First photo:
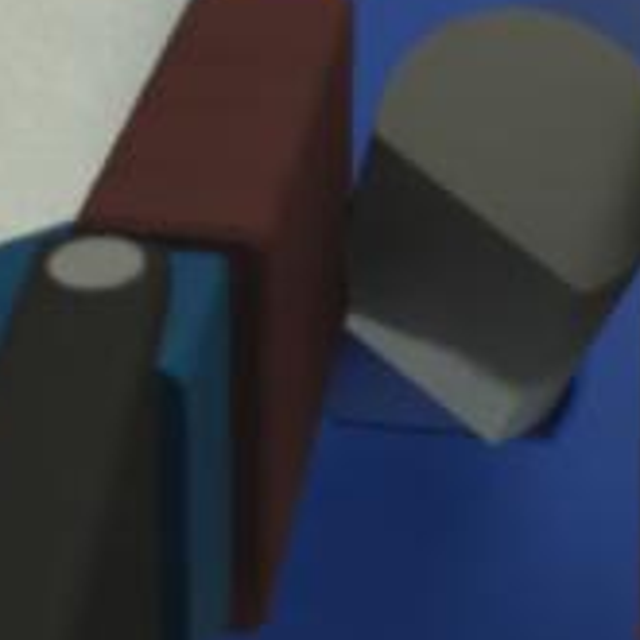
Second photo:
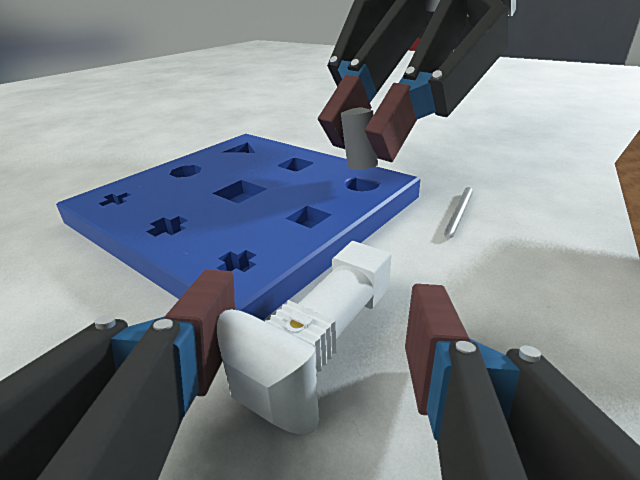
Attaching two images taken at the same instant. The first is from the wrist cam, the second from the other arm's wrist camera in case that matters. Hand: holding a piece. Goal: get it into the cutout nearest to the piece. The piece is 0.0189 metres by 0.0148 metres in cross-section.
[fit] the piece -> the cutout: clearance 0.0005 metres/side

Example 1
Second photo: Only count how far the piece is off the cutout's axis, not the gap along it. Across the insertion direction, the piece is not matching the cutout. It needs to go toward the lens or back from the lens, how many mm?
Toward the lens, 1.6 mm.

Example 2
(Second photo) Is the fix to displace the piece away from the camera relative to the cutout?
No

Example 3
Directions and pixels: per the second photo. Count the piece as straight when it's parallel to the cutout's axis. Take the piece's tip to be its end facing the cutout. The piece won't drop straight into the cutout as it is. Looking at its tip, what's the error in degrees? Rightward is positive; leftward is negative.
+7°

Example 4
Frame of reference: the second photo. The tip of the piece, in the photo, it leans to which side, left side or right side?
right

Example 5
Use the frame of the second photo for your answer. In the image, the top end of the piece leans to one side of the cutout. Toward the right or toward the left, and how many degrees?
Toward the left, 7°

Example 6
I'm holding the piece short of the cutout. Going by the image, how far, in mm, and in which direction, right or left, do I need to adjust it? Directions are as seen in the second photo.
0.8 mm, left

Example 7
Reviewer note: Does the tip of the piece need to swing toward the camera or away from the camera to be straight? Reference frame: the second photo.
The tip needs to swing 5° away from the camera.

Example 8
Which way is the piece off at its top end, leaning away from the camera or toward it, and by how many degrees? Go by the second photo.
Away from the camera, 5°

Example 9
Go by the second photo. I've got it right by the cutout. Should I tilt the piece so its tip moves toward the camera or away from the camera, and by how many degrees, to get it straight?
Tip away from the camera, 5°
